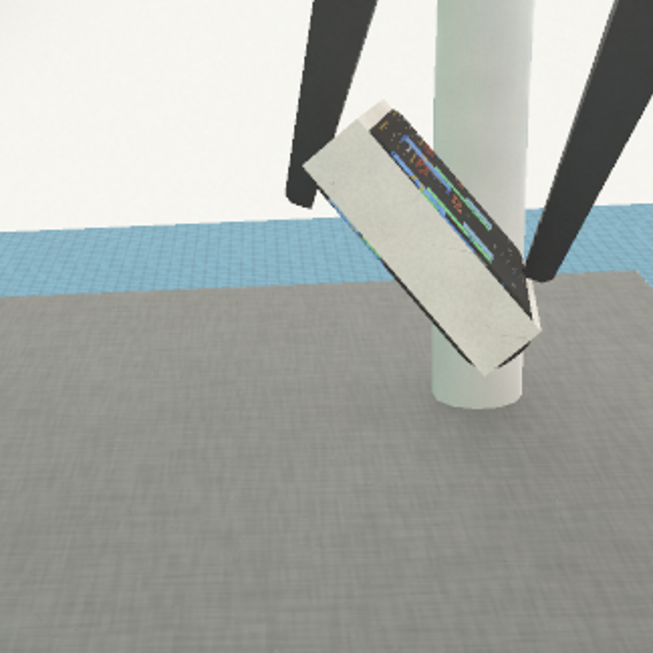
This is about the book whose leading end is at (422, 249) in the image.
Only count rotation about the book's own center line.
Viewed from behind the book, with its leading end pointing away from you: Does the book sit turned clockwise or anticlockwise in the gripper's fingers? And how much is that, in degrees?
Anticlockwise, 31.8°

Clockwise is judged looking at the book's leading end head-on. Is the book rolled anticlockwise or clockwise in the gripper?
Clockwise

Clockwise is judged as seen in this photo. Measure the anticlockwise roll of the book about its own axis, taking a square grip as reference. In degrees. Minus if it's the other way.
-31.8
